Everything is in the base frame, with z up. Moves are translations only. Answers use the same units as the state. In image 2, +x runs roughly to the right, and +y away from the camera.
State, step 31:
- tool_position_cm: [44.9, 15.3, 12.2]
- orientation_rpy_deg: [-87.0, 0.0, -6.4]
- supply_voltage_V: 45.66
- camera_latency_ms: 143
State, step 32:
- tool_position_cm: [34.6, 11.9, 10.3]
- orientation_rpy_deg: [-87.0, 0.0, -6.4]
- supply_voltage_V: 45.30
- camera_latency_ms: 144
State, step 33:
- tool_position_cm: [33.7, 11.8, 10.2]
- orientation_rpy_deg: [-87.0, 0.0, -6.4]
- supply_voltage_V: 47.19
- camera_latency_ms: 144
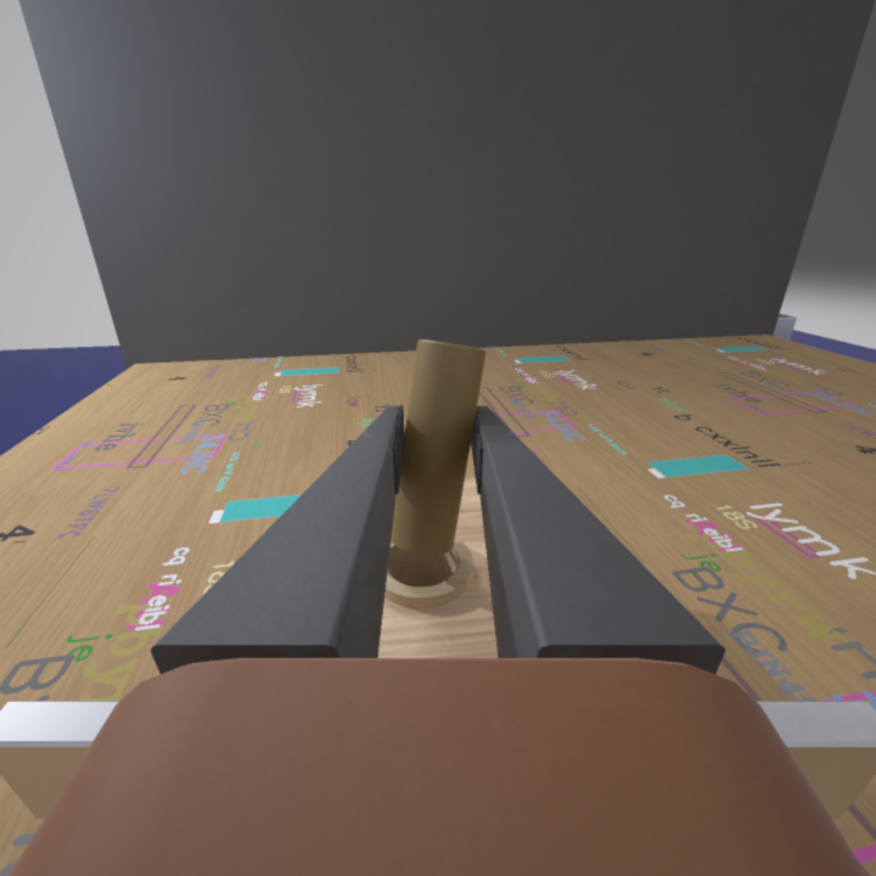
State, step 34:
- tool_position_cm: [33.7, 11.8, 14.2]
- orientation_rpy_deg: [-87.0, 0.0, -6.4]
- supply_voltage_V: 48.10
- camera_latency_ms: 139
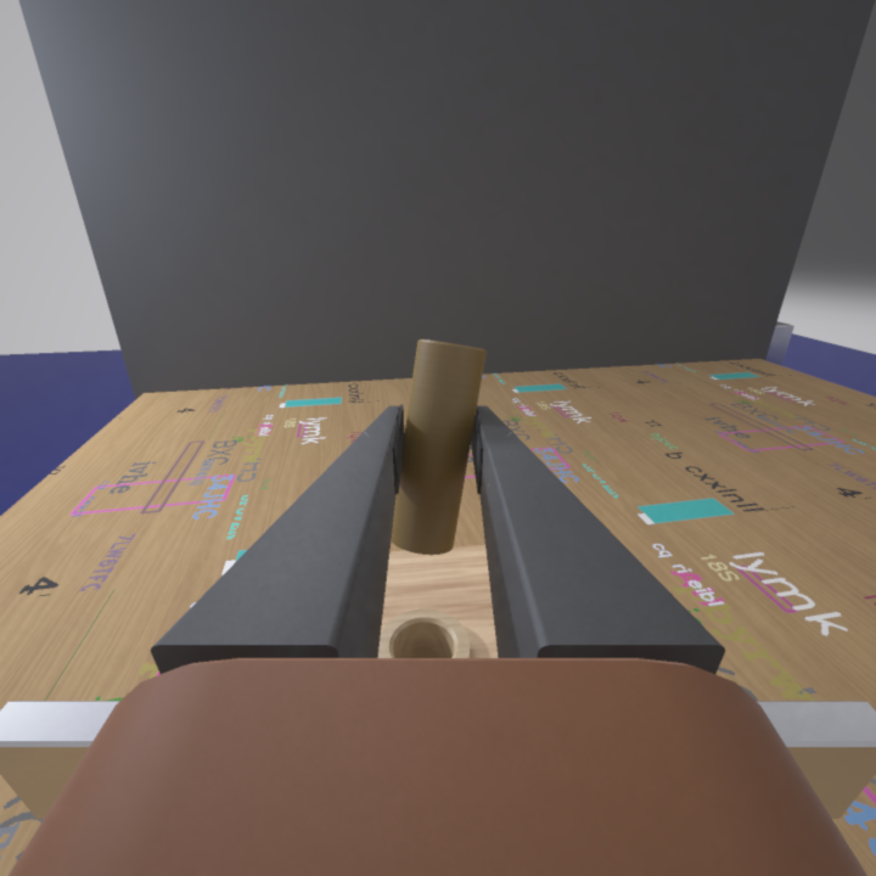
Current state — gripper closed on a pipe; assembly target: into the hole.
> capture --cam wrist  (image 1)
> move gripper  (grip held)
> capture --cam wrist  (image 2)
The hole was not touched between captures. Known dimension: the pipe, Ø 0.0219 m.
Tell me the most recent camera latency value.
139 ms

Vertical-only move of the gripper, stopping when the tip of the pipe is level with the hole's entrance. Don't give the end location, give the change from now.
[0.0, 0.0, -4.6]

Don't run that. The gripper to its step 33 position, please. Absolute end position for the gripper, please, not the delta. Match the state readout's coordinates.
[33.7, 11.8, 10.2]
